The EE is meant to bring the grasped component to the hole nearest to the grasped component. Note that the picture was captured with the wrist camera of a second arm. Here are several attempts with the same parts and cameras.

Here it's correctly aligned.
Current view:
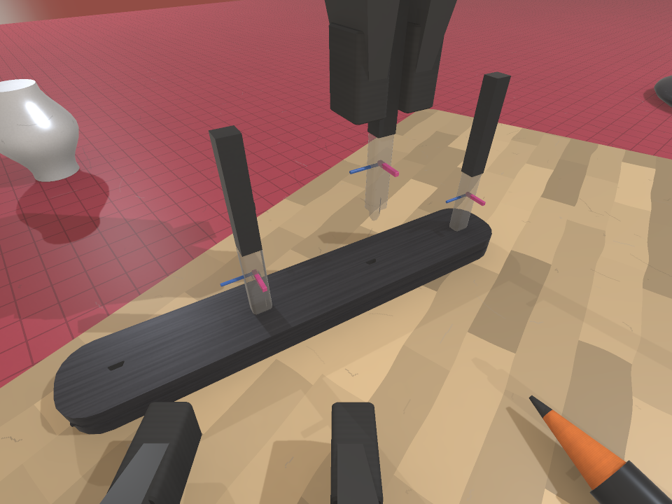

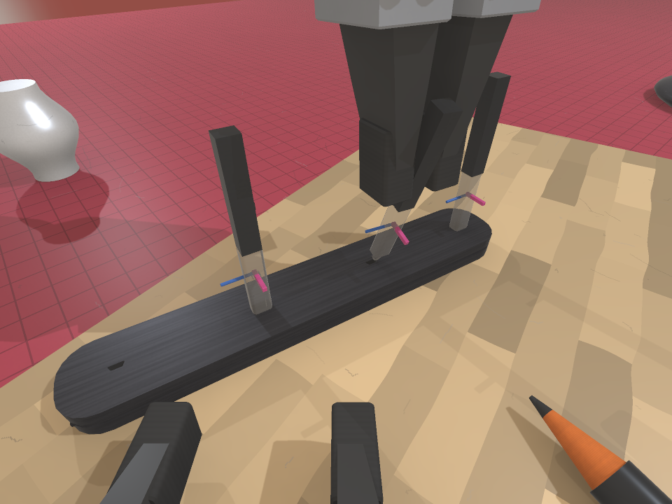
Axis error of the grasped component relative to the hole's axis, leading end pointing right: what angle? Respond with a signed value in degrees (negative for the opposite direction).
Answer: -12
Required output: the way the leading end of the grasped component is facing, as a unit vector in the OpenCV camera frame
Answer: [-0.17, 0.58, 0.80]

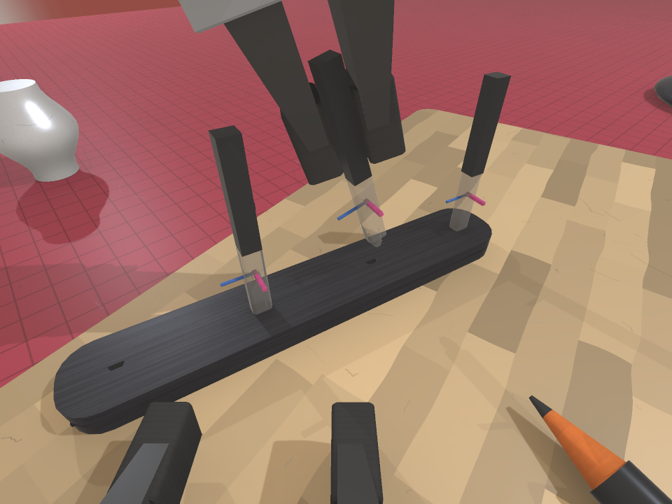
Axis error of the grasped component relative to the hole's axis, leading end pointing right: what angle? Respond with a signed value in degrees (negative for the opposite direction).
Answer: 14
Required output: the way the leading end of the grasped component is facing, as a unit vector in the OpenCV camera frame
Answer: [0.27, 0.64, 0.72]

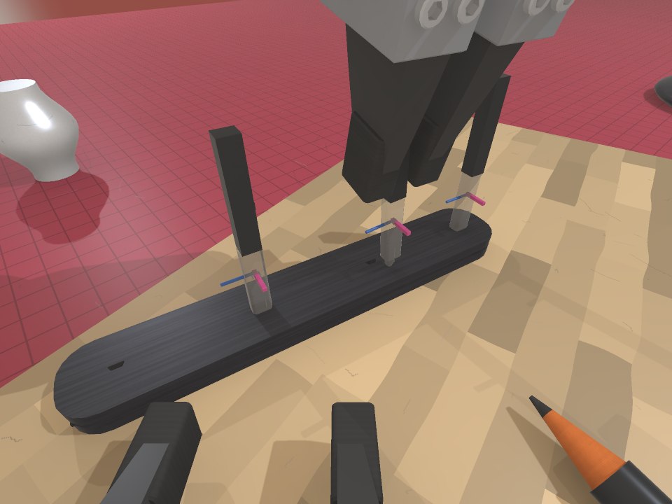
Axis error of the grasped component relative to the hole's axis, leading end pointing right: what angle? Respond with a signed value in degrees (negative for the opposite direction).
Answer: 3
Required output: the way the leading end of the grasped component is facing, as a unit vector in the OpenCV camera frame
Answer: [0.07, 0.73, 0.68]

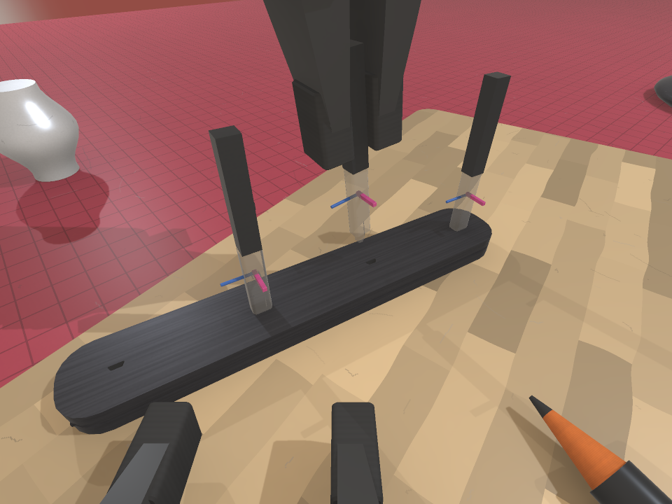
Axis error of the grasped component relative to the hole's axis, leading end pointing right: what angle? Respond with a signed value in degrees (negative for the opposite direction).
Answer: 5
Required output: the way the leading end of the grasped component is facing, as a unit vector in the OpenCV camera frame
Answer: [0.10, 0.72, 0.69]

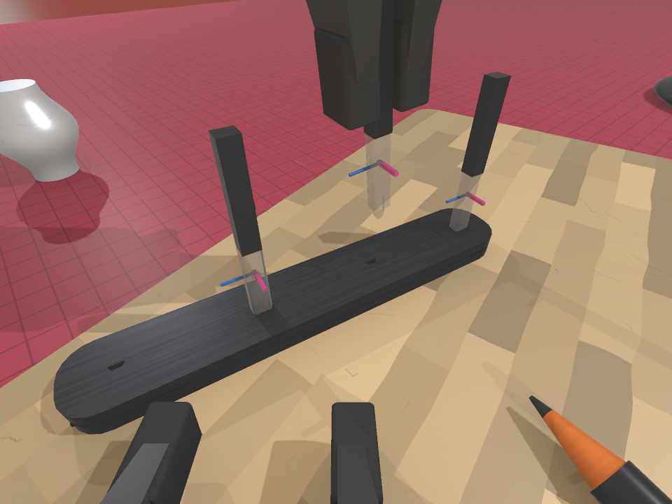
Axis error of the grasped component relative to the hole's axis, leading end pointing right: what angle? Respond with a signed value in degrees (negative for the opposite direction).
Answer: 5
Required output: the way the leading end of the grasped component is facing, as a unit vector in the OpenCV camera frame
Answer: [0.09, 0.72, 0.69]

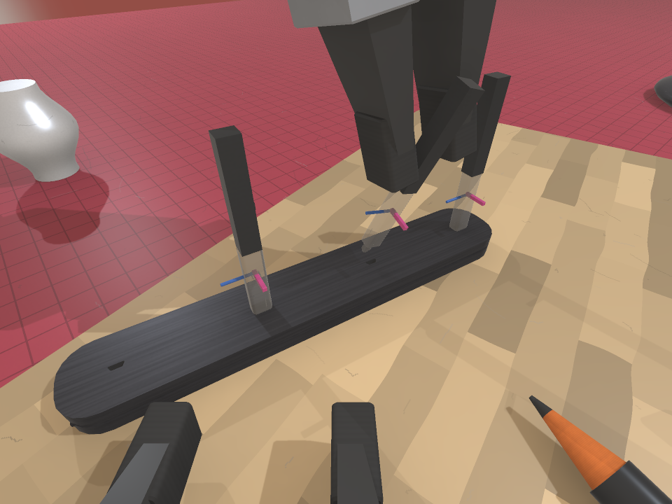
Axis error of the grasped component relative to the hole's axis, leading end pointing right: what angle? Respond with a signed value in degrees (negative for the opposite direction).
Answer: -22
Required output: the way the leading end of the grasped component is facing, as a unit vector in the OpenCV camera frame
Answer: [-0.36, 0.65, 0.67]

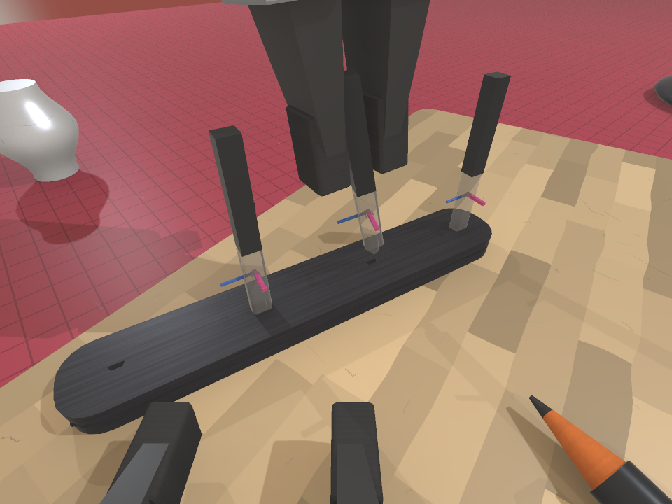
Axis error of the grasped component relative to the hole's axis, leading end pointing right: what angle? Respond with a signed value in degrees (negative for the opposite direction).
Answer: 9
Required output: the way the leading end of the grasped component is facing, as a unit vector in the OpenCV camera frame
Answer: [0.19, 0.63, 0.75]
